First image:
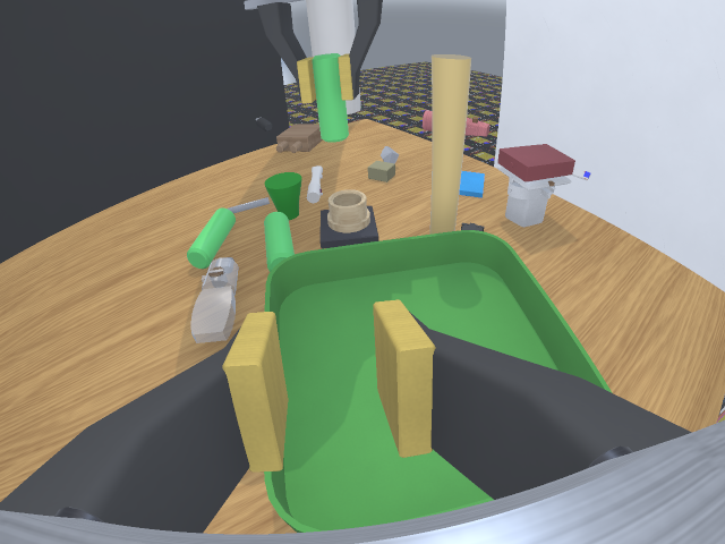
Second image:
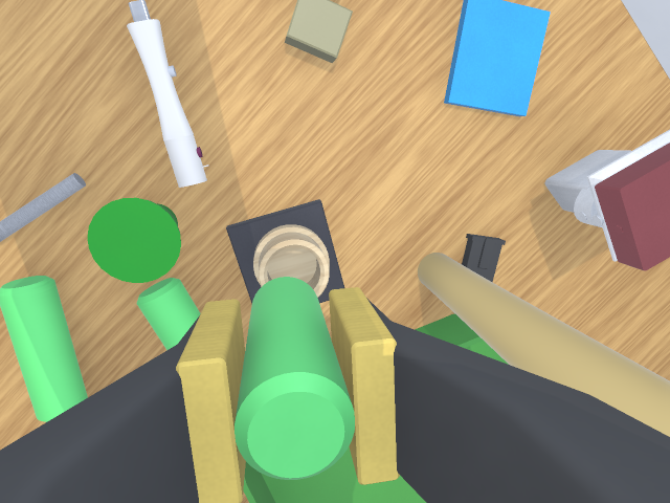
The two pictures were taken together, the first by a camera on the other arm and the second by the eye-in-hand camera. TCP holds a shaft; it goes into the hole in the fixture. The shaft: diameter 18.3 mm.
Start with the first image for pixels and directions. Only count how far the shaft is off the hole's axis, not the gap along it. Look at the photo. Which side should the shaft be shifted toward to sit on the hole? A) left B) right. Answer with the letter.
B
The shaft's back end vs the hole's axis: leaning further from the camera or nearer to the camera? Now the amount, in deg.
3° further
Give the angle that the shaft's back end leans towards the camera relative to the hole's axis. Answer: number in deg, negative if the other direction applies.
-3
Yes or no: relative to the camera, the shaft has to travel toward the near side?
Yes
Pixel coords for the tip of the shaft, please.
[335, 139]
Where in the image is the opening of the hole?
[347, 198]
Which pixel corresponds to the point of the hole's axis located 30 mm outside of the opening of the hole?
[343, 158]
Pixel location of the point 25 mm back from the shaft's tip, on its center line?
[331, 102]
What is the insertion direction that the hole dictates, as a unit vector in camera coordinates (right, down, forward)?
[0.04, 0.78, 0.63]
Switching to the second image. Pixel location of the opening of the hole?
[294, 274]
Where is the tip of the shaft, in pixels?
[285, 306]
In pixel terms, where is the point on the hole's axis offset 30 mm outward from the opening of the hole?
[302, 303]
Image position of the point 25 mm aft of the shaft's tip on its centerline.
[288, 345]
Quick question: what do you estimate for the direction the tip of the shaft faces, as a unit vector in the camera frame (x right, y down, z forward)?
[-0.14, -0.21, 0.97]
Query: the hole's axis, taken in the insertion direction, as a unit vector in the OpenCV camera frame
[-0.17, -0.25, 0.95]
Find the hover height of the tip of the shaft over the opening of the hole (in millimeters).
42.3
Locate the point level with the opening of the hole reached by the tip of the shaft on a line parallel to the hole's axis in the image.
[278, 264]
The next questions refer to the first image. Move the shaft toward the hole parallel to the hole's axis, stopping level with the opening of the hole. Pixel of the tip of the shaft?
[340, 195]
